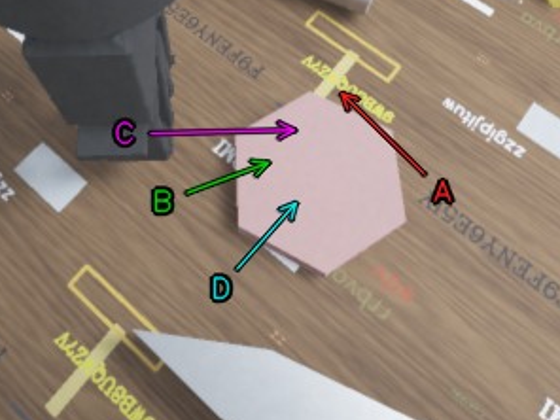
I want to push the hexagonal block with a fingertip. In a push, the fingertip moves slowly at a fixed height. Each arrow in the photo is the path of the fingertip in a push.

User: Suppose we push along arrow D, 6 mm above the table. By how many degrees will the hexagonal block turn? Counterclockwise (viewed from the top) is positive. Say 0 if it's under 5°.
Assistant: 0
